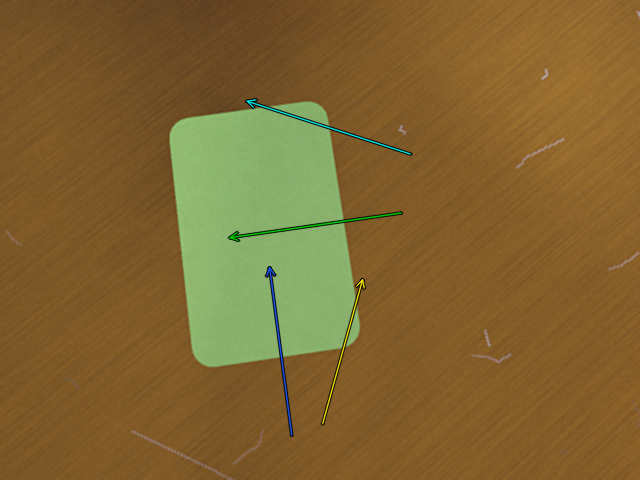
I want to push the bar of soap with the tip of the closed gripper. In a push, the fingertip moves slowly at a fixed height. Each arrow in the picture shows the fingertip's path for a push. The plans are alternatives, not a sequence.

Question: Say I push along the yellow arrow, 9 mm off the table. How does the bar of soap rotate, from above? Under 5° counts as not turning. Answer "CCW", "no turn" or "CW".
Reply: CCW

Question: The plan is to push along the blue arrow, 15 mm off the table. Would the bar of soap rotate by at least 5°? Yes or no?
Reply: No
